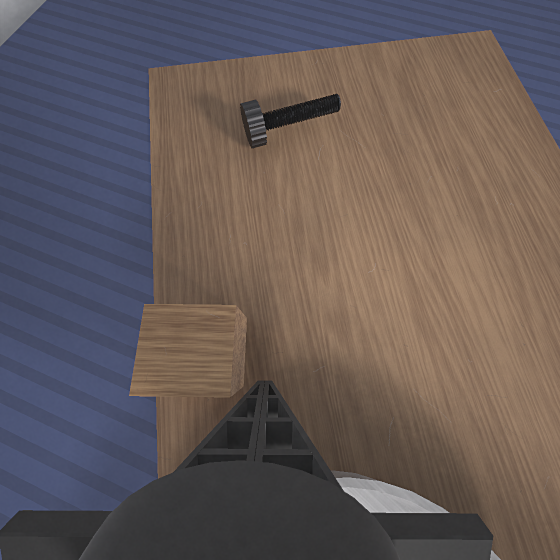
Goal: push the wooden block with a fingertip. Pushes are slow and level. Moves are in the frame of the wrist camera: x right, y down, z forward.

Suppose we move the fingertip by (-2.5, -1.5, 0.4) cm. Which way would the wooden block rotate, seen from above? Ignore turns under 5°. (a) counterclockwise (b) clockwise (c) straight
b
